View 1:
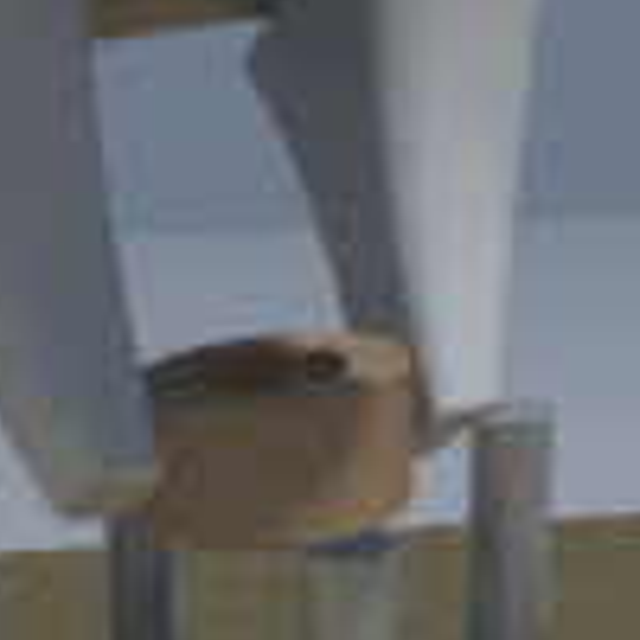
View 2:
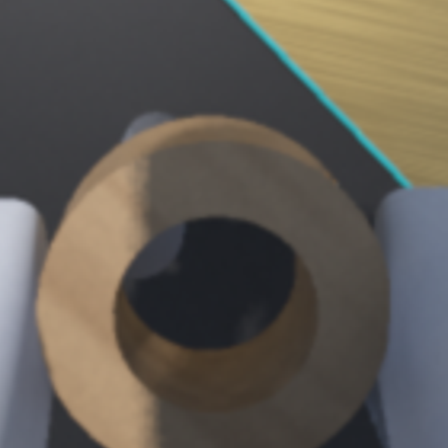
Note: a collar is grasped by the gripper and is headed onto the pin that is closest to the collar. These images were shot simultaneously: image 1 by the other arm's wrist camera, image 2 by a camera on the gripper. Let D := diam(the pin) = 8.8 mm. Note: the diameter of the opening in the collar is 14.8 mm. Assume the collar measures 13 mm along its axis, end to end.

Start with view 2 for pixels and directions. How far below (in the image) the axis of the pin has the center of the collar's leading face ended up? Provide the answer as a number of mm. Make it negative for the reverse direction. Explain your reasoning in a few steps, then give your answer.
Leading end at [208, 267], pin at [133, 230]
Gap along the axis ≈ 4.3 mm
Pushed straight on, it lands at [208, 253]
Its miss has a component of 23.5 px toward the bottom of the picture
Scale that way ≈ 11.09 px/mm
Offset = 23.5 / 11.09 = 2.1 mm
So: +2.1
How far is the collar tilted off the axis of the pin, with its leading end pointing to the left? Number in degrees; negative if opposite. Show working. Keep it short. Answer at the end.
Leading end at [208, 267]
10 mm back along its center line: [214, 304]
If it were straight, that would be at [209, 304]
The difference has a component of 4.9 px to the right
At about 13.52 px/mm, that's 4.9 / 13.52 = 0.4 mm
Its back end leans asin(0.4 / 10) = 2° that way, so its leading end points to the left
So: +2
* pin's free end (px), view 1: [349, 544]
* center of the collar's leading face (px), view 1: [274, 505]
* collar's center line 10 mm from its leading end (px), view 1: [268, 399]
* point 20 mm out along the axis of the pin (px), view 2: [113, 301]
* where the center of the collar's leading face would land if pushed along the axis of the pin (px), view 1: [275, 550]
